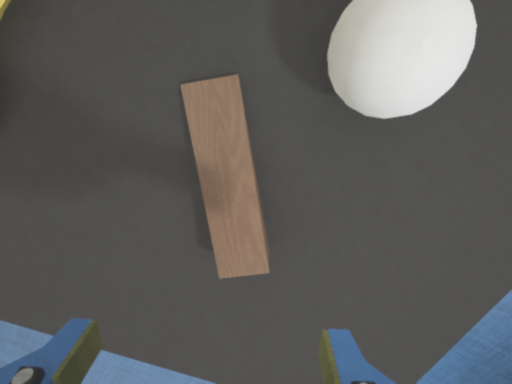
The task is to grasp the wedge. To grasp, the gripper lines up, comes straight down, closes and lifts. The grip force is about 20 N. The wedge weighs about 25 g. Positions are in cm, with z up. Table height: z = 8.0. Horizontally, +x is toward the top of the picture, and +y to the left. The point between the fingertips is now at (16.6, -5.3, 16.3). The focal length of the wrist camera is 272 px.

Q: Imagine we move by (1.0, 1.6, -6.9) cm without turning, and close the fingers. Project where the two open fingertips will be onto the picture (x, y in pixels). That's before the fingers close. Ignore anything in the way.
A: (134, 216) and (269, 220)

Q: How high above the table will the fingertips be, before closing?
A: 1.4 cm

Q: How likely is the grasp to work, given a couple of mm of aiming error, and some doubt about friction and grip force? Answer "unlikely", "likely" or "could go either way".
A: likely

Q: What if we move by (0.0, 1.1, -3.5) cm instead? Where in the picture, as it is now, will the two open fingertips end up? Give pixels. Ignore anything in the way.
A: (118, 267) and (281, 273)

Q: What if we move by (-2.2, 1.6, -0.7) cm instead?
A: (84, 355) and (271, 363)

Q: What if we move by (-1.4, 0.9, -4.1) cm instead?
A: (134, 282) and (284, 288)

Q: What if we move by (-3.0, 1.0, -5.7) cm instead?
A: (149, 285) and (279, 290)
